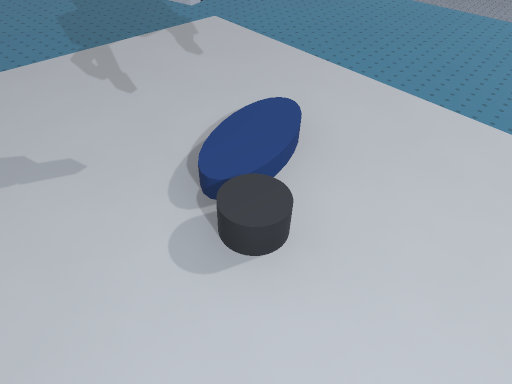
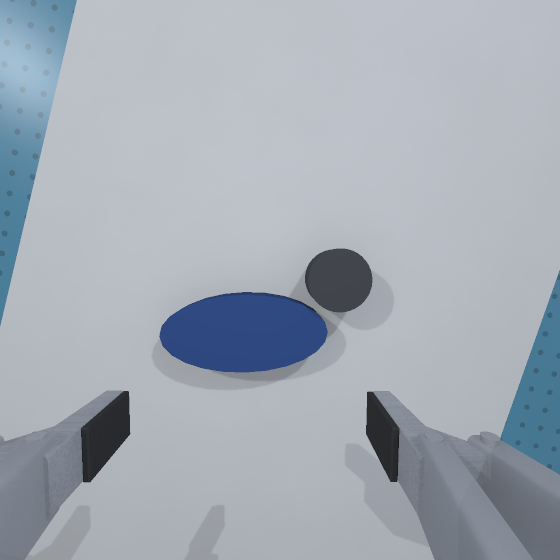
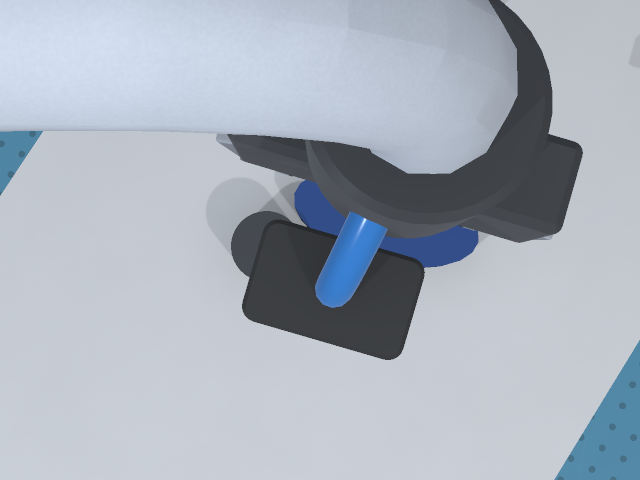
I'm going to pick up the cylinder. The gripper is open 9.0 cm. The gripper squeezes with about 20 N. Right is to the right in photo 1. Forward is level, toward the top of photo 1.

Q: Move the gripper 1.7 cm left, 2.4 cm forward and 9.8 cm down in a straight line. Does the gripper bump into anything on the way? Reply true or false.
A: false
